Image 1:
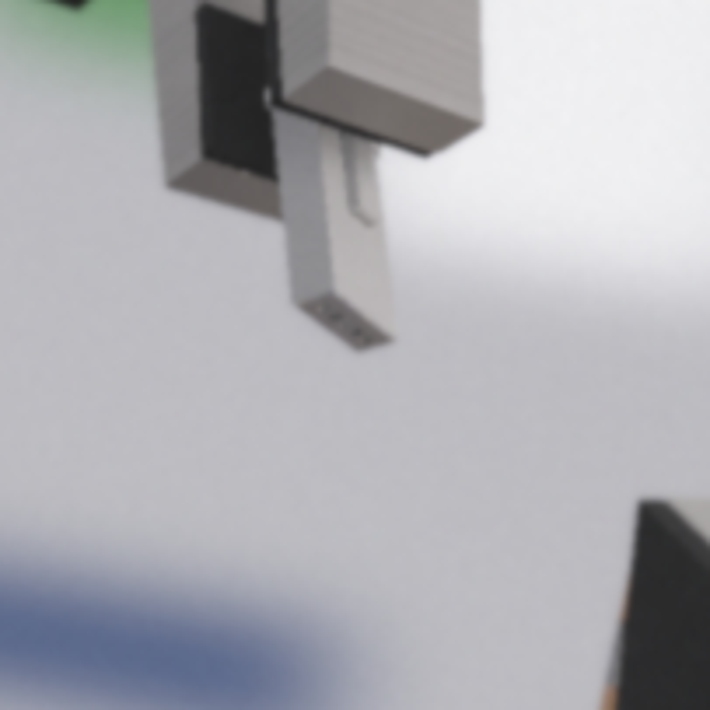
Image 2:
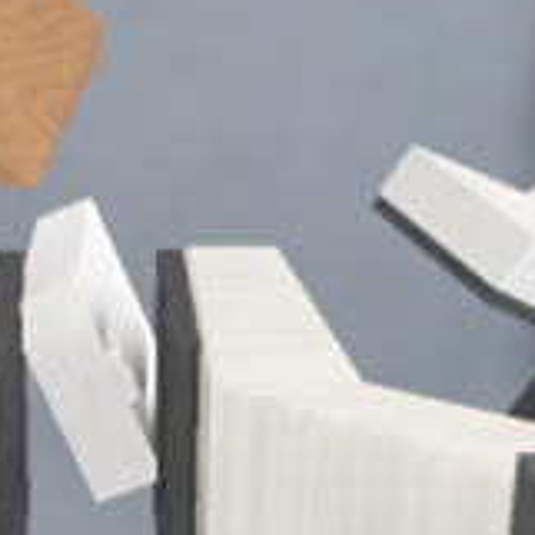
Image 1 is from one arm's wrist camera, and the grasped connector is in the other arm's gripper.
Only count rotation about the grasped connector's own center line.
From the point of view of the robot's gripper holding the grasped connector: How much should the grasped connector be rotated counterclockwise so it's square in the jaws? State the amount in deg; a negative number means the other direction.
-23
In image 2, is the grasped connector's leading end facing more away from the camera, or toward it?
away
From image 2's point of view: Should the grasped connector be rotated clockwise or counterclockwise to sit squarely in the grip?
clockwise
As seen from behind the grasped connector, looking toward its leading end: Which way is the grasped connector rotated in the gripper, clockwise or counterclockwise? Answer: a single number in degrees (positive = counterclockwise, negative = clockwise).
23
